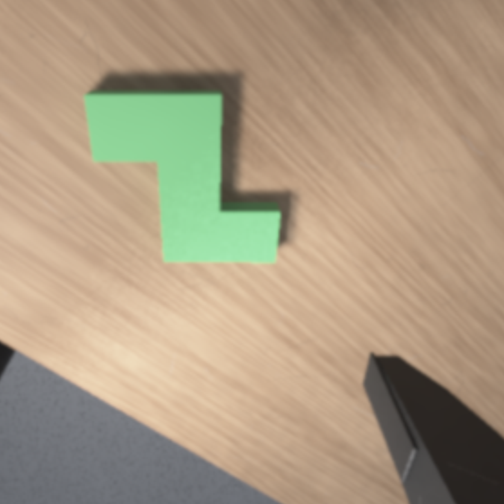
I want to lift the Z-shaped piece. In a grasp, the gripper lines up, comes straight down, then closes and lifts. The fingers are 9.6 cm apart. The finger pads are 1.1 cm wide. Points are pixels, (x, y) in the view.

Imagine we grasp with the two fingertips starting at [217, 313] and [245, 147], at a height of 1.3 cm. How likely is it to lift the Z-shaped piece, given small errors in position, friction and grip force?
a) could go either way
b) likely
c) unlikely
a
